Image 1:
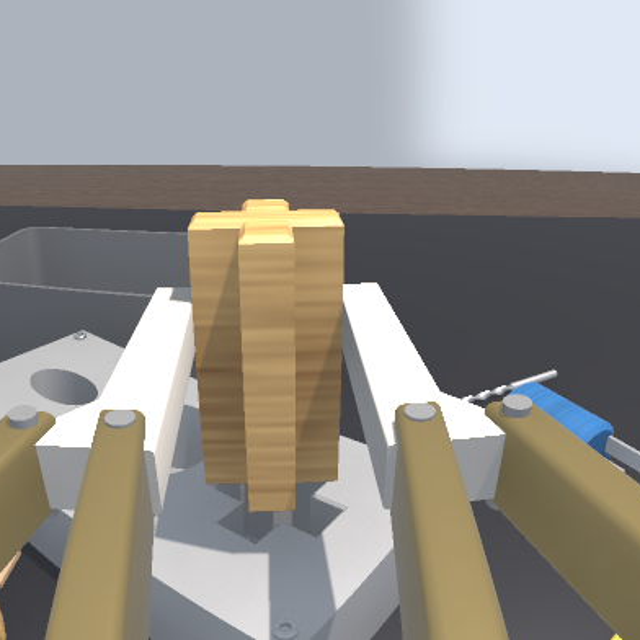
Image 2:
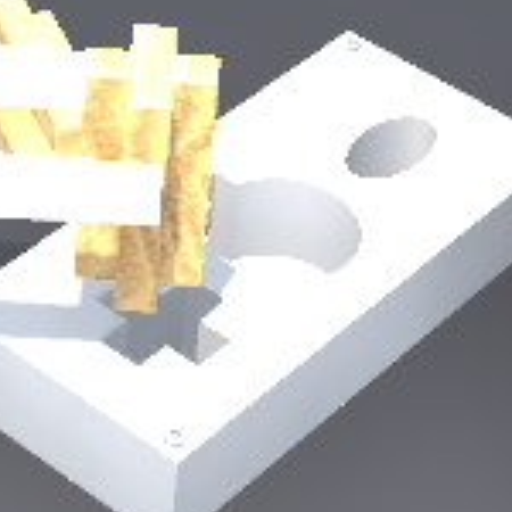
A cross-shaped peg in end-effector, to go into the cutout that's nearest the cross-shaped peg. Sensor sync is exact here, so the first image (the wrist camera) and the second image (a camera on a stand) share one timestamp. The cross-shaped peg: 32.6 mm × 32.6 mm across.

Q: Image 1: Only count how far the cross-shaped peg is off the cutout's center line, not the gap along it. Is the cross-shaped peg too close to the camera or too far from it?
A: Too close
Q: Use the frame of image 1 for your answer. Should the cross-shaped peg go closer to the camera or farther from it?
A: Farther
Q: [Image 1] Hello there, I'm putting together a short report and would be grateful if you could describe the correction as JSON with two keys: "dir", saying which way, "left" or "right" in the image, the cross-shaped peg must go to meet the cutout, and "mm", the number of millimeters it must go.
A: {"dir": "right", "mm": 1.3}
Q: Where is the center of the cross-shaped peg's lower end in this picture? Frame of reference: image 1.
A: (271, 473)
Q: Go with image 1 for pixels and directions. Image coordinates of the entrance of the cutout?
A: (276, 497)
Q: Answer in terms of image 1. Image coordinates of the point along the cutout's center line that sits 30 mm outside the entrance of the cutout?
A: (275, 407)
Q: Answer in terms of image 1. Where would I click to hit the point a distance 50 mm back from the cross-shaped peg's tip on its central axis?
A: (267, 293)
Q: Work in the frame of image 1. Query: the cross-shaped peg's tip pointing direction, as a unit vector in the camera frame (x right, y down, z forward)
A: [0.02, 0.97, 0.23]
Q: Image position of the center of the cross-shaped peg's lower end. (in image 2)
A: (137, 271)
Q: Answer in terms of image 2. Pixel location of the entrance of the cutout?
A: (163, 317)
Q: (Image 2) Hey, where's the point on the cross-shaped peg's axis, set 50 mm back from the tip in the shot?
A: (148, 120)
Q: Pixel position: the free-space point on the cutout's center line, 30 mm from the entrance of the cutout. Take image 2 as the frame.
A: (170, 231)
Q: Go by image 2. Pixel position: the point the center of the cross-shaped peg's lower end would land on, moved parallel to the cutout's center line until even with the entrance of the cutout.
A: (134, 311)
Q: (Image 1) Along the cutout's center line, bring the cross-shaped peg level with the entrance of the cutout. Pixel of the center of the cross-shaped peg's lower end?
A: (272, 515)
